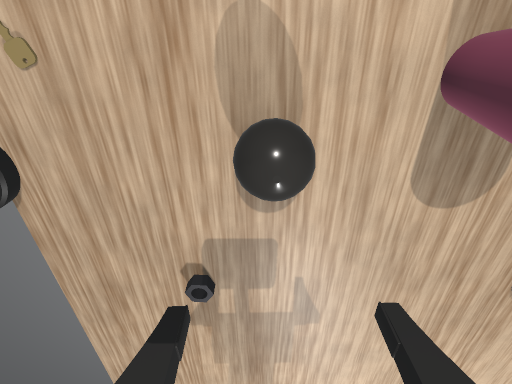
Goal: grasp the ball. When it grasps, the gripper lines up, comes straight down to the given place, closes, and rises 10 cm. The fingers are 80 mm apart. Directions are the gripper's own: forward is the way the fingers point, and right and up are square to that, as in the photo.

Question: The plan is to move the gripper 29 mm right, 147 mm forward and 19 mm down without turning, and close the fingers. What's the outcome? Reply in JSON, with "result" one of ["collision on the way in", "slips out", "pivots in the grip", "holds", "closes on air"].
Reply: {"result": "collision on the way in"}

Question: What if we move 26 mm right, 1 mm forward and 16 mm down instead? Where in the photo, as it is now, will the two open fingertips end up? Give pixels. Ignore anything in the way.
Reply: (250, 331) and (423, 328)

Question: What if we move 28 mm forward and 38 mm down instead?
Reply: (208, 311) and (344, 308)
